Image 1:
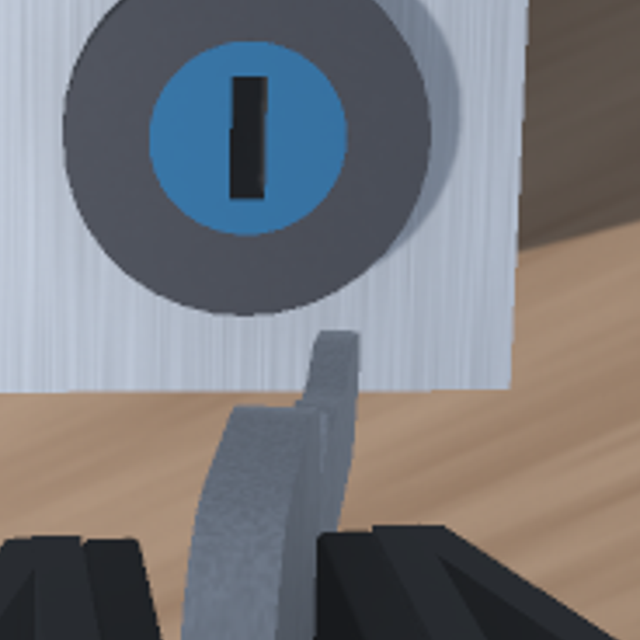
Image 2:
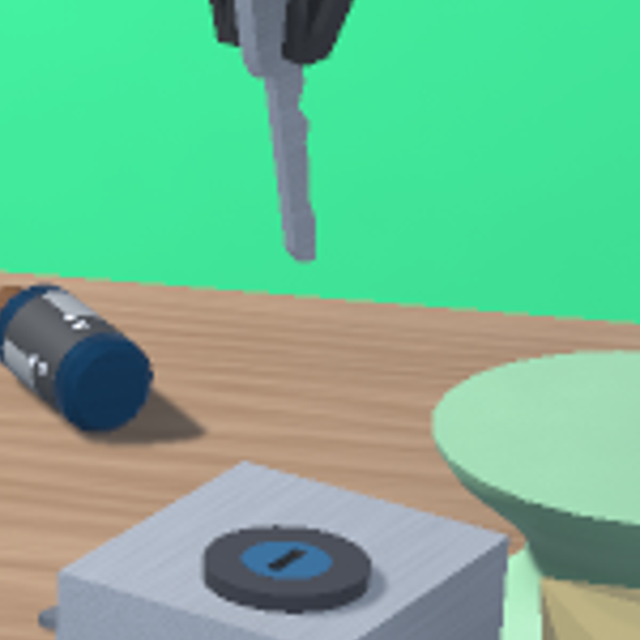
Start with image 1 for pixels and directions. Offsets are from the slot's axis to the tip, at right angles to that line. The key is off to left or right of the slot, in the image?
Right

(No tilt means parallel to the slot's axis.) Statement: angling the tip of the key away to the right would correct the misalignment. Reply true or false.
false

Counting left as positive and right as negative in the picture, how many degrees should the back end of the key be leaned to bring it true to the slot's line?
-11°

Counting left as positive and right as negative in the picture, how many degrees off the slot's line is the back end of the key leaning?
11°
